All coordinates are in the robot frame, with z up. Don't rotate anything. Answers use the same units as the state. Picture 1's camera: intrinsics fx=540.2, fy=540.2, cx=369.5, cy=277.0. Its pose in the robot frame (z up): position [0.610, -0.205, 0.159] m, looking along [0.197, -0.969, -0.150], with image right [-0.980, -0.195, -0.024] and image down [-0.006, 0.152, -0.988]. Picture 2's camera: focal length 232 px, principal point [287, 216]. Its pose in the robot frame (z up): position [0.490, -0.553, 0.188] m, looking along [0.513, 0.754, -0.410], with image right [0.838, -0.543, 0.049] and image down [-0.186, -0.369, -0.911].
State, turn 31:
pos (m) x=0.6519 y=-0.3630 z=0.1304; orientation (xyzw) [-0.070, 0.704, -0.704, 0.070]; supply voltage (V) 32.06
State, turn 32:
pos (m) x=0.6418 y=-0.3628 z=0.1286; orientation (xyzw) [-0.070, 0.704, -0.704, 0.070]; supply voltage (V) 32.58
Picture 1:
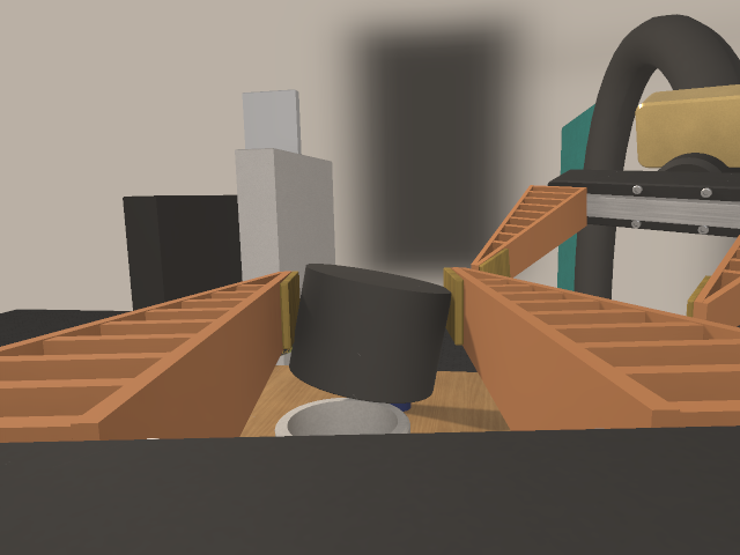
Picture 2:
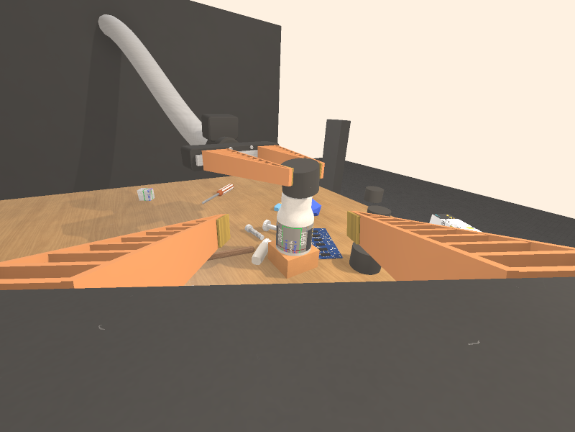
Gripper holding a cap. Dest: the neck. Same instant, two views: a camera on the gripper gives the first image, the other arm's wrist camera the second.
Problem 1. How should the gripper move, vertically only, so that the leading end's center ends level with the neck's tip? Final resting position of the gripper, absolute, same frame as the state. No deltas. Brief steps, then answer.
Now at x=0.6418 y=-0.3628 z=0.1286
Move by x=0.0000 y=0.0000 z=-0.0091
x: 0.6418 + 0.0000 = 0.6418
y: -0.3628 + 0.0000 = -0.3628
z: 0.1286 - 0.0091 = 0.1195
Final answer: x=0.6418 y=-0.3628 z=0.1195

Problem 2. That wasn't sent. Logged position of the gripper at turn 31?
x=0.6519 y=-0.3630 z=0.1304

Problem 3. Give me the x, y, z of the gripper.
x=0.6418 y=-0.3628 z=0.1286

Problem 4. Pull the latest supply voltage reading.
32.58 V
